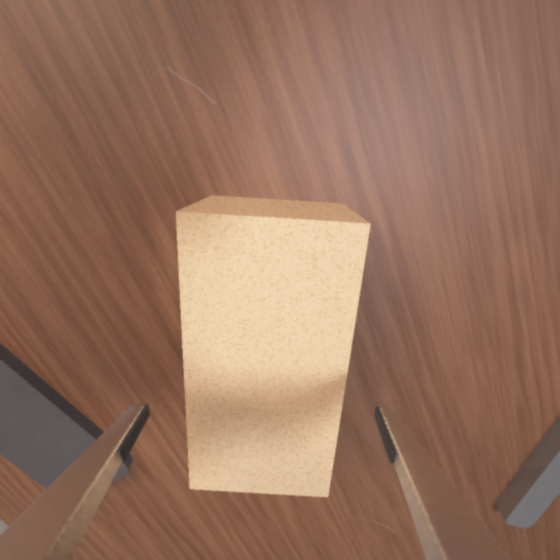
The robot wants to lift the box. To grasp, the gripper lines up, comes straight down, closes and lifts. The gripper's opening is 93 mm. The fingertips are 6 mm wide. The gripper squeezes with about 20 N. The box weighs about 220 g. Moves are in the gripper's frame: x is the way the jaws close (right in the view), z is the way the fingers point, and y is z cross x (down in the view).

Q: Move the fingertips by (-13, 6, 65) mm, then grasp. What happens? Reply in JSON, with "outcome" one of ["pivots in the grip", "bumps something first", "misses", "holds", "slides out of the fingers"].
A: {"outcome": "bumps something first"}

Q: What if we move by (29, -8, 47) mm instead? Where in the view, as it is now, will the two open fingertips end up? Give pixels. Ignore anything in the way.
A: (234, 335) and (408, 336)

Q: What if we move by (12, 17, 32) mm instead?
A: (201, 391) and (379, 393)

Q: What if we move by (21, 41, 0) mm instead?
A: (208, 481) and (412, 484)

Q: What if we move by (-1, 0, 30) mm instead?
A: (171, 366) and (358, 368)

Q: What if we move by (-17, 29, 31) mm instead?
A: (149, 411) and (323, 413)

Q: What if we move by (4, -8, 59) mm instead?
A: (194, 324) and (356, 325)

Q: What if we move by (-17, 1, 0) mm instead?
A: (109, 409) and (332, 412)
